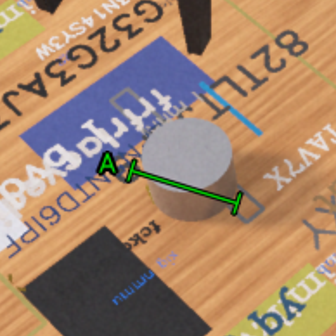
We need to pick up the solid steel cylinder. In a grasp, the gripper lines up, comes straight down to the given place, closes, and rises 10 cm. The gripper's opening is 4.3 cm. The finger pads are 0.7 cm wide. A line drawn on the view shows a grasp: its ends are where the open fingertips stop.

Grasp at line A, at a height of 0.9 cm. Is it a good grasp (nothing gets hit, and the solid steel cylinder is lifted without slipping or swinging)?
Yes.
